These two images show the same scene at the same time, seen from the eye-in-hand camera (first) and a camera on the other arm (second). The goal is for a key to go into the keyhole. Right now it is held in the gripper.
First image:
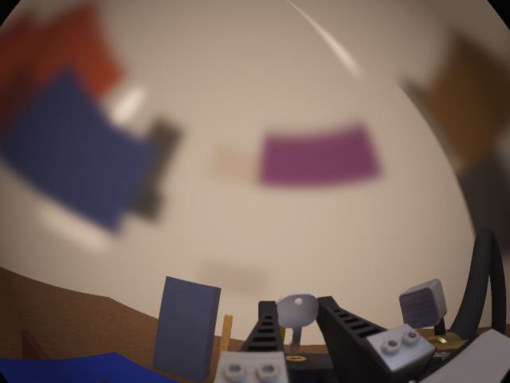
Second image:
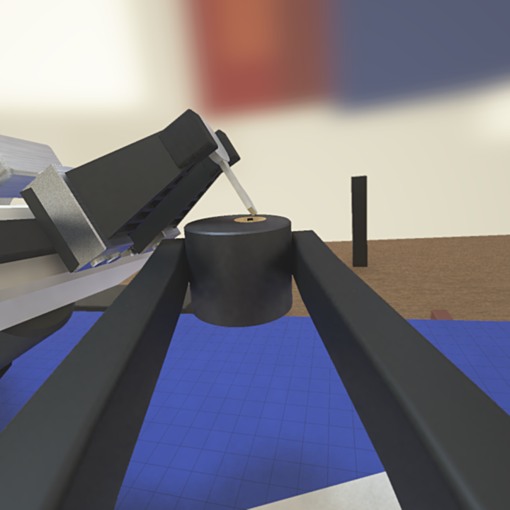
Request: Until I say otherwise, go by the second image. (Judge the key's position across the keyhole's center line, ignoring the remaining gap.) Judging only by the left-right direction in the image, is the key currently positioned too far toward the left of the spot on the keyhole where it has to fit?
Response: No
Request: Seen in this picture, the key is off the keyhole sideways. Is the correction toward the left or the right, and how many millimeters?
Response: Toward the left, 2.1 mm
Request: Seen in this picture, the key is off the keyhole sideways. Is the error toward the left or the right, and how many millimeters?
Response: Toward the right, 2.1 mm
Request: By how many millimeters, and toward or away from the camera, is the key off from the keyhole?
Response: 1.3 mm away from the camera.
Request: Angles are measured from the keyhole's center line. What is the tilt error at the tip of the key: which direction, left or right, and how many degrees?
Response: Right, 29°
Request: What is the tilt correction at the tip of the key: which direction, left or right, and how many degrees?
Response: Left, 29°
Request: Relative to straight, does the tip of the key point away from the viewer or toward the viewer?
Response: toward
